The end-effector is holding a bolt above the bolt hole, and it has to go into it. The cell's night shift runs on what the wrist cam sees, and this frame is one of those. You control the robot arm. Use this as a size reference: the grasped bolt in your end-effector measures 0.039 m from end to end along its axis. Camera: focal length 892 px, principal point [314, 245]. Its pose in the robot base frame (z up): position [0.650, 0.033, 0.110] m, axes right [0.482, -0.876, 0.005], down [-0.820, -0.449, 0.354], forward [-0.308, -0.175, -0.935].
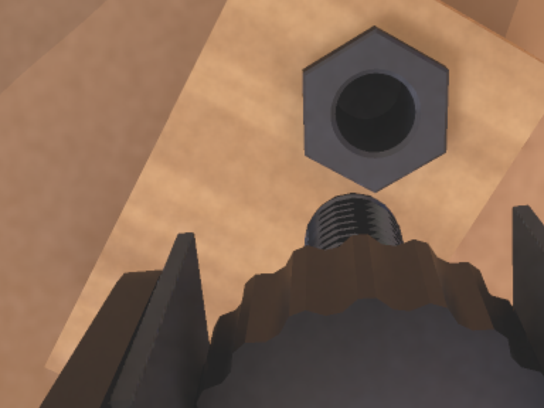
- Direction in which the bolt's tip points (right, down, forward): [0.00, -0.39, 0.92]
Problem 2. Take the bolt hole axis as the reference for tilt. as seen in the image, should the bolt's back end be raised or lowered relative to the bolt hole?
it should be raised.
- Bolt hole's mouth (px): [375, 114]
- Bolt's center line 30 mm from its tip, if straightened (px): [371, 381]
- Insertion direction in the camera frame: [0.00, -0.35, 0.94]
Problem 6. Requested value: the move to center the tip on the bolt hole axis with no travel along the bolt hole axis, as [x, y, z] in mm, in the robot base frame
[8.0, -0.1, 0.0]
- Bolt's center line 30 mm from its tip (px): [367, 394]
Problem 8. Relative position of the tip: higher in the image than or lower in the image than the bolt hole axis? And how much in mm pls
Lower, 7 mm
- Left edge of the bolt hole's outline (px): [335, 114]
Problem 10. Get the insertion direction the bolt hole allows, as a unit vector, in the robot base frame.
[0.00, 0.00, -1.00]
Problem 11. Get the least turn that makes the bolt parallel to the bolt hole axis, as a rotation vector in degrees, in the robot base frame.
[-1, 2, 0]
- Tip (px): [352, 236]
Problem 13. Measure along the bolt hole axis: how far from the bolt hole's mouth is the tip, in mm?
Hard to tell from nearly end-on: probably 17 to 29 mm. A look from the side would settle it.
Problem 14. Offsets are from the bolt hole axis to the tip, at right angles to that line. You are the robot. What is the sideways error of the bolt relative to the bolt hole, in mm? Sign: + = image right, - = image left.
-4 mm
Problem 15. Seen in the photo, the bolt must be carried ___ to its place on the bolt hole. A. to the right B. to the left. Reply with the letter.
A
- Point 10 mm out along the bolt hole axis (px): [381, 132]
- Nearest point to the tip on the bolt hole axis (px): [393, 171]
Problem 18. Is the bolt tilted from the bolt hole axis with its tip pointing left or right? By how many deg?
0°
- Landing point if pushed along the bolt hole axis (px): [343, 167]
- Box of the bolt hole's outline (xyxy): [335, 74, 415, 153]
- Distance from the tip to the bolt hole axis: 8 mm
